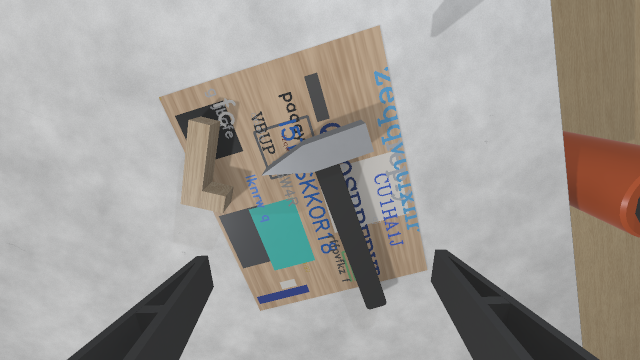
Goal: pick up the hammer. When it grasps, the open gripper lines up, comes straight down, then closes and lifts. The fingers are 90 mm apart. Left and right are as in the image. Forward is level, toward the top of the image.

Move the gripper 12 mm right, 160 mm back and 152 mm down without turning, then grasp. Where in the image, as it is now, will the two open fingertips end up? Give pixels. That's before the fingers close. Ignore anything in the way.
(290, 300) and (369, 298)

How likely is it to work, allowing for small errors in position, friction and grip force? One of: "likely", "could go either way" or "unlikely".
unlikely
